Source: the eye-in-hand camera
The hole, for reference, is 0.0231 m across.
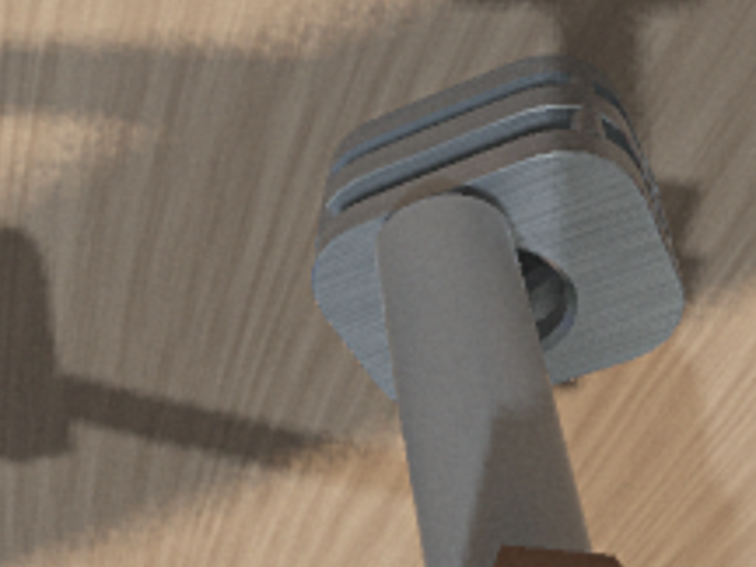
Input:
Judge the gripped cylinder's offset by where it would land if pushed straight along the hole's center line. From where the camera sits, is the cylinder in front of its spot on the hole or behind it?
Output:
in front
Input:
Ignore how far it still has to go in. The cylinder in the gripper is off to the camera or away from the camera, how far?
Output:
To the camera, 18 mm.
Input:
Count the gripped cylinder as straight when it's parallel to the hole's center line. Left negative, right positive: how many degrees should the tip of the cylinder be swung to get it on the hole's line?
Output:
8.8°
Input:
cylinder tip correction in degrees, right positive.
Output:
8.8
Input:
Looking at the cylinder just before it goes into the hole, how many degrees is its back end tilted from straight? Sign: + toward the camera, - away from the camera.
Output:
-8.5°
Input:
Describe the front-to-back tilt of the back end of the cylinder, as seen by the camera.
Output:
Leaning away from the camera
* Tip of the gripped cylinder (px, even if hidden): [440, 235]
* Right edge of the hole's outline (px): [568, 307]
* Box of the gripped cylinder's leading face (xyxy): [385, 195, 494, 273]
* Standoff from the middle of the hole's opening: 3 mm
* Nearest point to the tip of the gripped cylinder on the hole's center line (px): [499, 320]
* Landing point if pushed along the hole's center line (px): [440, 223]
